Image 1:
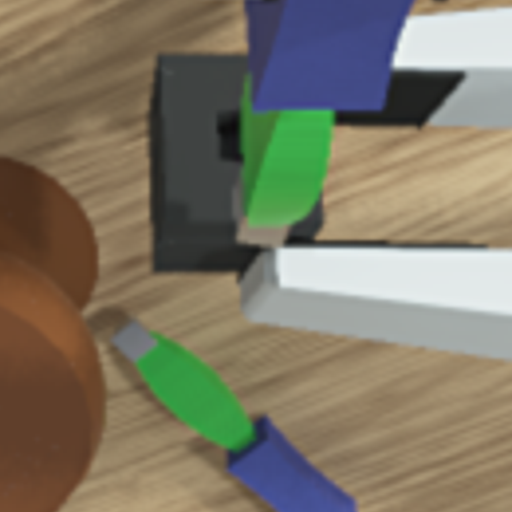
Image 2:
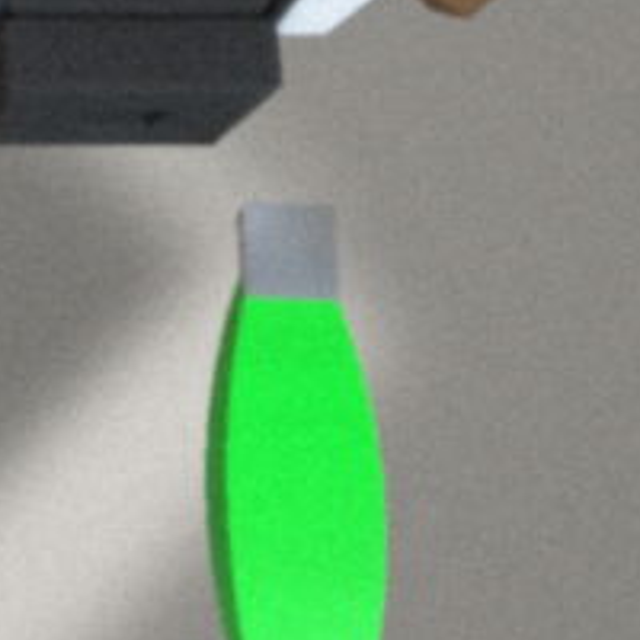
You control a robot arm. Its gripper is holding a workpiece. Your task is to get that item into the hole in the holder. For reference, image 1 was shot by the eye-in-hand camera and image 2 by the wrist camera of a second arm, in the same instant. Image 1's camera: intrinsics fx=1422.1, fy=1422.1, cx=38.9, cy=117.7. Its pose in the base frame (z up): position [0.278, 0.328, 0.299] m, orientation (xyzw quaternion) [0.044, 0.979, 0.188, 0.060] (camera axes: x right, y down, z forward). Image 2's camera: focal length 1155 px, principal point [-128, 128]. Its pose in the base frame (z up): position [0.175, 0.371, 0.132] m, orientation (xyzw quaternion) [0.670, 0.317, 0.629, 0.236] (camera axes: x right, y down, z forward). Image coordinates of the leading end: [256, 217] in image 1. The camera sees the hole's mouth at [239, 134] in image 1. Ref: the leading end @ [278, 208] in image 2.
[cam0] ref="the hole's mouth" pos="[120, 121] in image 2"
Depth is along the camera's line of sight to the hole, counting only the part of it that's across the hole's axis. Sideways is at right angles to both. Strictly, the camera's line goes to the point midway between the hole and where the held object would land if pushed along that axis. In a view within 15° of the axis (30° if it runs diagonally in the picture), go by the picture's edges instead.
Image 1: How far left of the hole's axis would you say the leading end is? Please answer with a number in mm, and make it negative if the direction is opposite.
-5.2
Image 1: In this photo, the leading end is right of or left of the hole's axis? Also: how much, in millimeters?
Right, 5.2 mm
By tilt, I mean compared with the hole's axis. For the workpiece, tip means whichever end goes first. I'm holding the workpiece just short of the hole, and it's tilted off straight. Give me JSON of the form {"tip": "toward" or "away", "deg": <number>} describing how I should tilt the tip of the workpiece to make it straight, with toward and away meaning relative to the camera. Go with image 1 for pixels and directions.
{"tip": "away", "deg": 1.9}
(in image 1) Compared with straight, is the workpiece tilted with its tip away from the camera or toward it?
It's tilted with its tip toward the camera.
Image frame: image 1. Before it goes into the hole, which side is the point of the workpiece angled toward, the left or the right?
It's angled toward the right.
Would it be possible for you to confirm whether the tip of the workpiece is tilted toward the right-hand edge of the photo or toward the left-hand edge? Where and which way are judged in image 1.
It is tilted toward the right-hand edge.
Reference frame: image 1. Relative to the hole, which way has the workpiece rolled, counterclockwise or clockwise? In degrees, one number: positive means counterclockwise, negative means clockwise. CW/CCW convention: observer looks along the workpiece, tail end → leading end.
0.0
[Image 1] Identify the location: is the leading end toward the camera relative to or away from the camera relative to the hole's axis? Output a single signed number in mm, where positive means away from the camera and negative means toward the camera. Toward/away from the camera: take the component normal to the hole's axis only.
-12.3
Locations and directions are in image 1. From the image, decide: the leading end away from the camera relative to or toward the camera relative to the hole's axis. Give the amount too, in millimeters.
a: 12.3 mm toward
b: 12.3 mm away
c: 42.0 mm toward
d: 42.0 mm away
a
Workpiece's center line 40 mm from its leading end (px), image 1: [305, 59]
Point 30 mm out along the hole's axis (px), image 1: [272, 28]
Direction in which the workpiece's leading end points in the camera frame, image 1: [0.03, 0.41, 0.91]
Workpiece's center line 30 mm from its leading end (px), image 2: [295, 573]
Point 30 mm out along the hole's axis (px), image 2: [140, 471]
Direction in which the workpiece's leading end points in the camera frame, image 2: [0.04, -0.97, 0.24]
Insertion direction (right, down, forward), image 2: [0.00, -0.97, 0.26]
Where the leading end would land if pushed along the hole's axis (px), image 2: [270, 119]
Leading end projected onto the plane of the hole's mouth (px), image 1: [248, 238]
